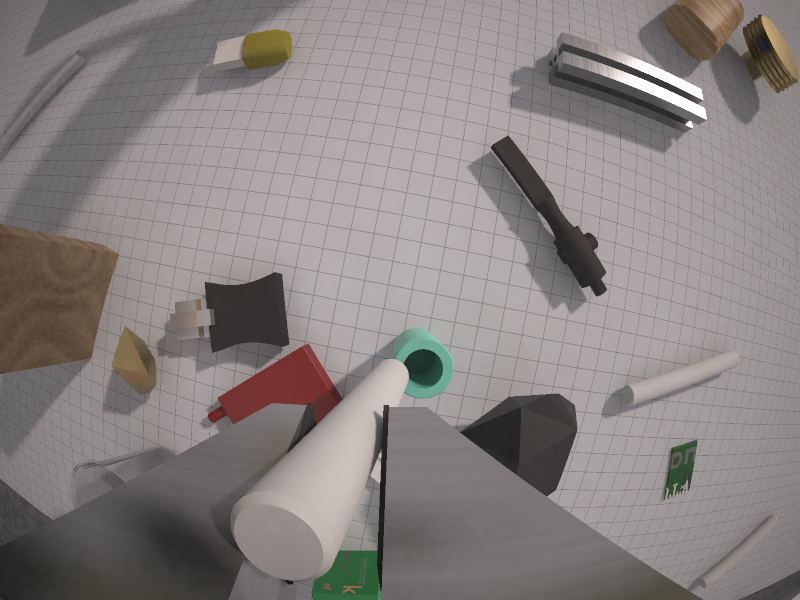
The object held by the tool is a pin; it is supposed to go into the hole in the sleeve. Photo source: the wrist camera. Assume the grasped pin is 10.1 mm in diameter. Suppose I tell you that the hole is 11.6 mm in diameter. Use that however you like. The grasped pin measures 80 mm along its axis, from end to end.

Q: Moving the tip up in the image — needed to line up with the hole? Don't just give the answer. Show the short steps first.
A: Tip at [391, 375], hole at [423, 369]
Gap along the axis ≈ 1.9 mm
Pushed straight in, it lands at [391, 374]
Its miss has a component of 5.3 px down in the image
Scale that way ≈ 3.4 px/mm
Offset = 5.3 / 3.4 = 1.6 mm
Answer: Yes

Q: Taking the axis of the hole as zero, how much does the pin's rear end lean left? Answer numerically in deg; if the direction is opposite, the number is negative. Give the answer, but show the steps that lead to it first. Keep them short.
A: Tip at [391, 375]
50 mm back along its center line: [351, 435]
If it were straight, that would be at [385, 436]
The difference has a component of 34.4 px left
At about 6.46 px/mm, that's 34.4 / 6.46 = 5.3 mm
Its rear end leans asin(5.3 / 50) = 6° that way, so its tip points right
Answer: +6

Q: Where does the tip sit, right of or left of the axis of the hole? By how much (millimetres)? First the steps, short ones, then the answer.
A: Tip at [391, 375], hole at [423, 369]
Gap along the axis ≈ 1.9 mm
Pushed straight in, it lands at [391, 374]
Its miss has a component of 31.6 px left
Scale that way ≈ 3.48 px/mm
Offset = 31.6 / 3.48 = 9.1 mm
Answer: Left, 9.1 mm

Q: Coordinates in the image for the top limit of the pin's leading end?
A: [391, 361]

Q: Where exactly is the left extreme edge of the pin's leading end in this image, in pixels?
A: [376, 375]

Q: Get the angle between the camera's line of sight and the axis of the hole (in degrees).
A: 11°

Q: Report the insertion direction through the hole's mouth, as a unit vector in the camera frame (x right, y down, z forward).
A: [0.00, 0.01, 1.00]

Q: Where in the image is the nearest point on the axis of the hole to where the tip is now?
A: [423, 370]
